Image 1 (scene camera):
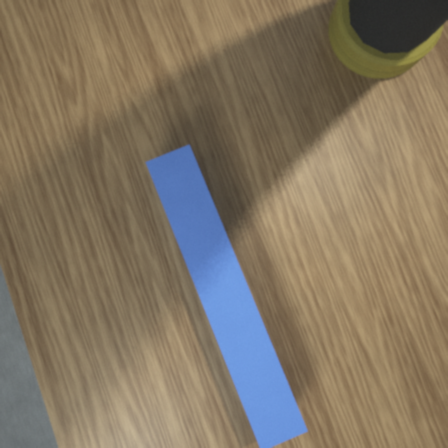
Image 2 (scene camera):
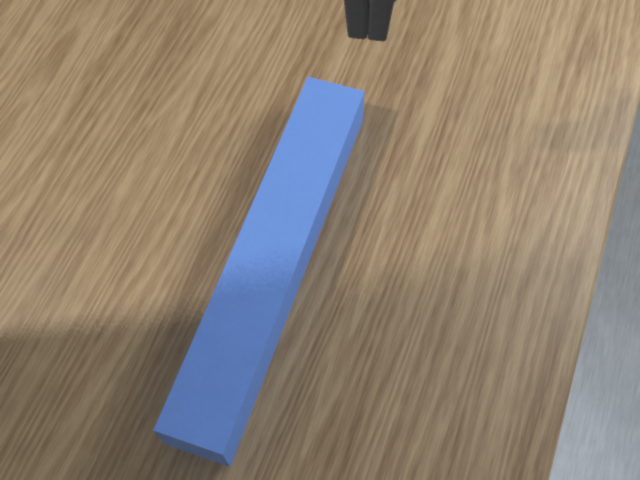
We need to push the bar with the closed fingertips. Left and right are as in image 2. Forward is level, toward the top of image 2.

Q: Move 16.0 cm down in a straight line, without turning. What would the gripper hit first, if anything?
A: The bar
